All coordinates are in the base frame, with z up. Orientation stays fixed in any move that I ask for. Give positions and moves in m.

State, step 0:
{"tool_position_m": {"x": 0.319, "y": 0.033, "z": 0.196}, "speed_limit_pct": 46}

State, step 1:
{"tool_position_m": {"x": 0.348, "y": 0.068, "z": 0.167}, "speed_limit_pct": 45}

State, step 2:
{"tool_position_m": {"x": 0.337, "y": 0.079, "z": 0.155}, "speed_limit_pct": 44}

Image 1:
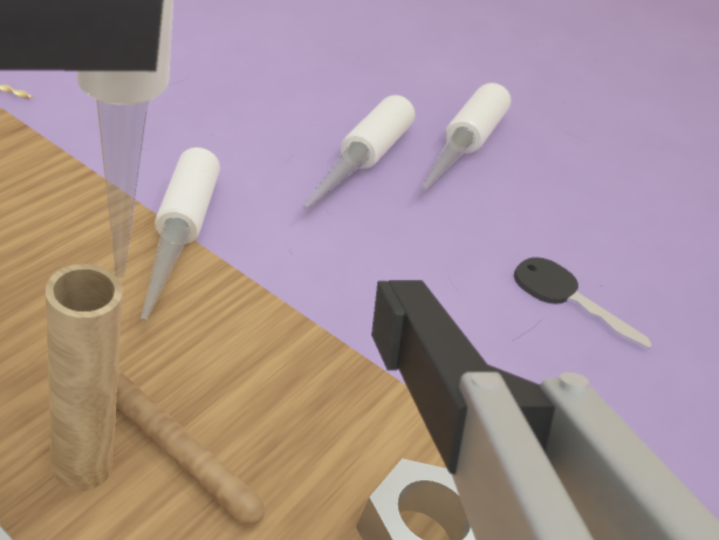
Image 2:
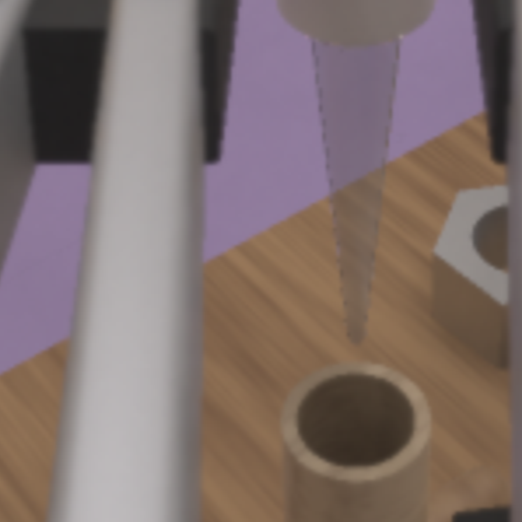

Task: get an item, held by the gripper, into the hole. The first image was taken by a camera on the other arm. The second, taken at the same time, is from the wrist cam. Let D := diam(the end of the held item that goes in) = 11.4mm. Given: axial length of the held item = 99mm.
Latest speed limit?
44%
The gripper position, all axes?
{"x": 0.337, "y": 0.079, "z": 0.155}
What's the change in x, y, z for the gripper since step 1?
{"x": -0.011, "y": 0.011, "z": -0.012}
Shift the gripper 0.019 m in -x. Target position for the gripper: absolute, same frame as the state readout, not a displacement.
{"x": 0.318, "y": 0.079, "z": 0.155}
